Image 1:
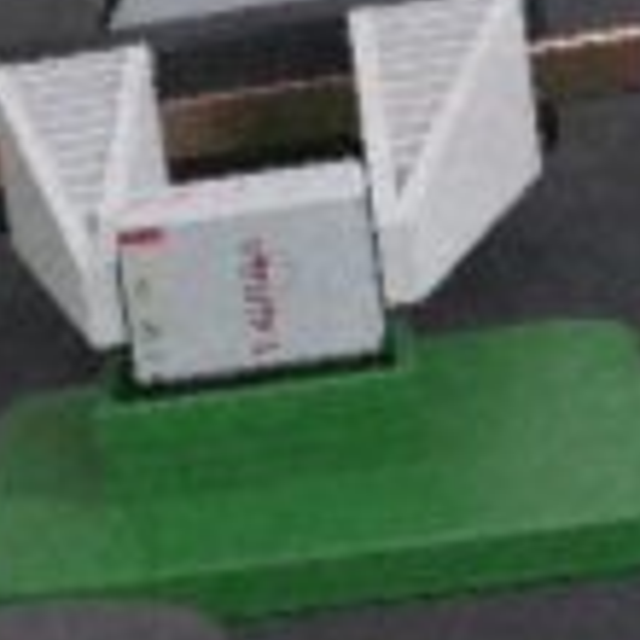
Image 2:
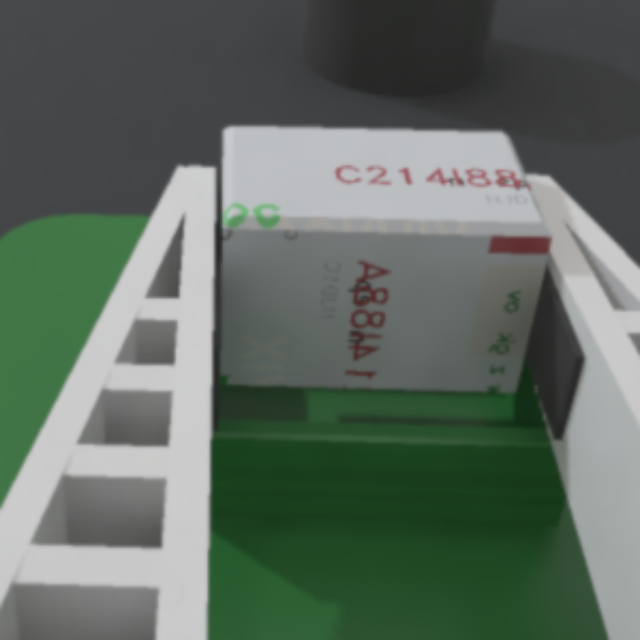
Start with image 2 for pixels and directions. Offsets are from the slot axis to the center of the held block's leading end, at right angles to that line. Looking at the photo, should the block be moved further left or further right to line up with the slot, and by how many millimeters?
Further right, 1.5 mm
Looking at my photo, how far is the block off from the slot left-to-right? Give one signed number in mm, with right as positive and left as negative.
-1.5 mm
